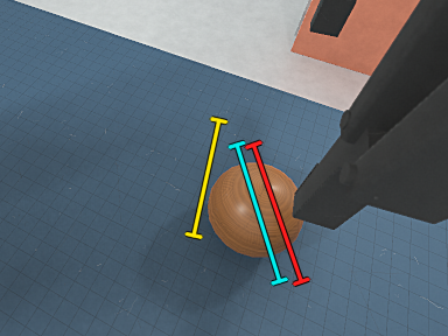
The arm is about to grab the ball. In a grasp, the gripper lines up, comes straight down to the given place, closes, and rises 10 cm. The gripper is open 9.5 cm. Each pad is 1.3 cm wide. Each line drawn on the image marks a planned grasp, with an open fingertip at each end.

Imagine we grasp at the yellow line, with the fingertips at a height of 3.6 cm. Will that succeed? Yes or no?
No
